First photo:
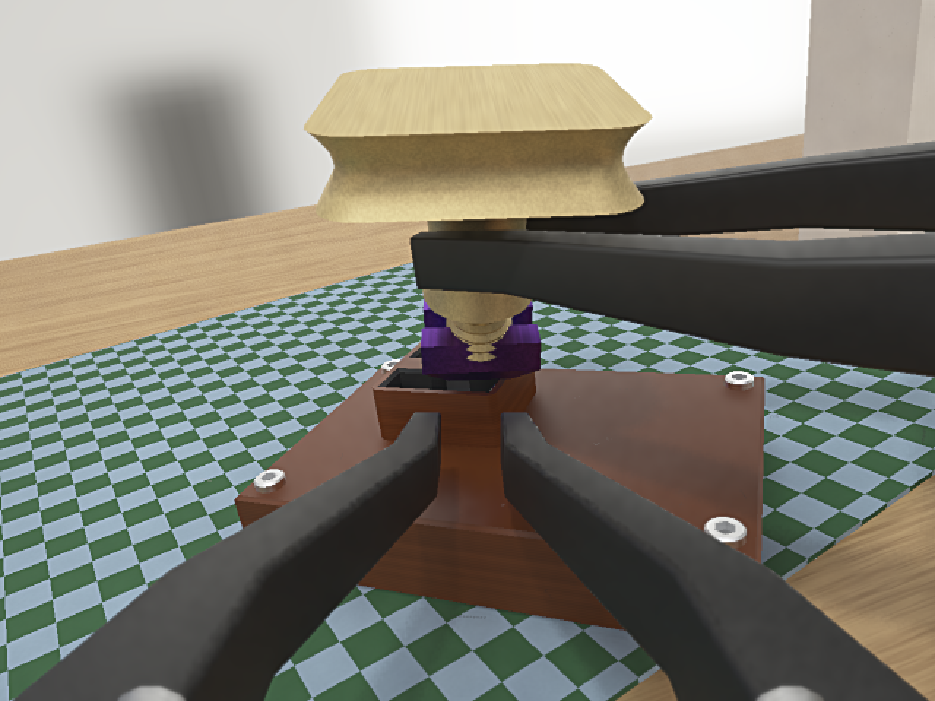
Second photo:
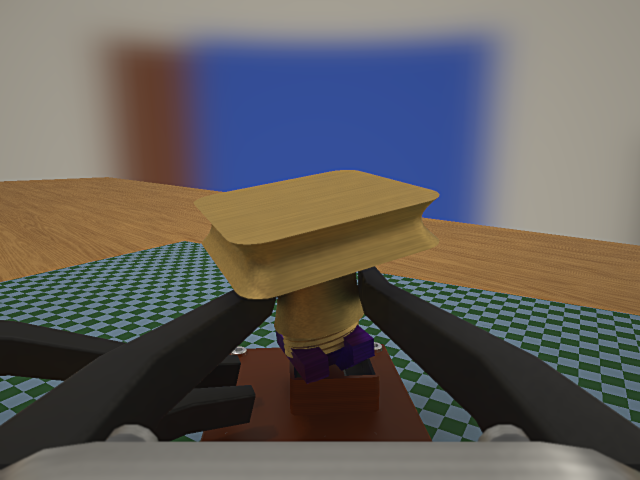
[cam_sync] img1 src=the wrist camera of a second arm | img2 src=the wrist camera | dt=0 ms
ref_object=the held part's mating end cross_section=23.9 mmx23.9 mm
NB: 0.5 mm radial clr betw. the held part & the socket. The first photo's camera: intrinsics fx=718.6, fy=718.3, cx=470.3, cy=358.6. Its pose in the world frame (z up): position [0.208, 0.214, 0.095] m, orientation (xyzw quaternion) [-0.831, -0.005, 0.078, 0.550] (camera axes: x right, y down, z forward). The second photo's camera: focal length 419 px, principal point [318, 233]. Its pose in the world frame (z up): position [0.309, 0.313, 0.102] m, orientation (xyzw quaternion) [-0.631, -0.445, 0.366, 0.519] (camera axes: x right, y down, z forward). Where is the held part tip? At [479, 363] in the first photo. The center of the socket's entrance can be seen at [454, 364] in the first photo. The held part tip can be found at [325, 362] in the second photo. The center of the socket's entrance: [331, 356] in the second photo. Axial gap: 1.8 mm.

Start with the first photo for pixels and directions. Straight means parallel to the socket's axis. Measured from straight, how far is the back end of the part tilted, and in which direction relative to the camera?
9°, toward the camera

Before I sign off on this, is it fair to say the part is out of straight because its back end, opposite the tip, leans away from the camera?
No

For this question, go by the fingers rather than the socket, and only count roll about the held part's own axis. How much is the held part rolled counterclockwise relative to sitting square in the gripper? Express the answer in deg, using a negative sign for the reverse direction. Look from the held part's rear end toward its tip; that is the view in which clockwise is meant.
26

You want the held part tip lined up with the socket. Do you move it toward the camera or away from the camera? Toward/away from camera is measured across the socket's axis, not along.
away

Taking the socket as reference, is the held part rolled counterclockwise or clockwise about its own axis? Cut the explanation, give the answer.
counterclockwise

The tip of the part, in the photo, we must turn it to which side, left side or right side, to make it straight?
right

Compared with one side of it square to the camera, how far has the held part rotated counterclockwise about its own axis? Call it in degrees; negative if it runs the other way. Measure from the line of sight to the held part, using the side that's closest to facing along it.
2
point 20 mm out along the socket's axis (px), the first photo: [442, 280]
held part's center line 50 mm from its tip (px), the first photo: [474, 132]
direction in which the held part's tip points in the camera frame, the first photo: [0.02, 0.85, 0.52]
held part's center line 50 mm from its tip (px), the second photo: [310, 220]
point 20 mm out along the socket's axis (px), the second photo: [331, 302]
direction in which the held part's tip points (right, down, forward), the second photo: [0.09, 0.94, 0.34]
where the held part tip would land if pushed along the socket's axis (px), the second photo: [325, 367]
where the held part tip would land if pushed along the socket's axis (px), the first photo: [480, 370]
